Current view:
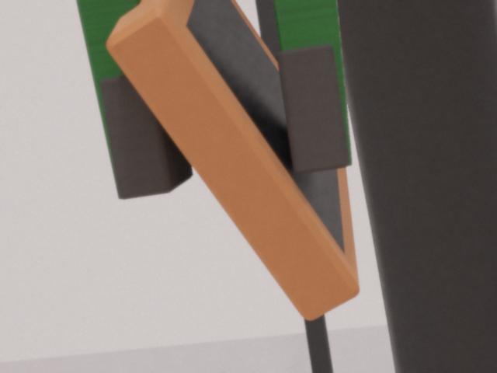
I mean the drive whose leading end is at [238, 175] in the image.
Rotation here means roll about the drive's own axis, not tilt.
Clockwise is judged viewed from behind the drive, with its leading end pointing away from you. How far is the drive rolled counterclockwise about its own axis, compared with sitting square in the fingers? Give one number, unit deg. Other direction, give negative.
-24
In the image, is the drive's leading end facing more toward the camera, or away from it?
Toward
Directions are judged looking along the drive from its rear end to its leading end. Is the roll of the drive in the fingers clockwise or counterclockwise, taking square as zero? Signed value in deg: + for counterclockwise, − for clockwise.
-24
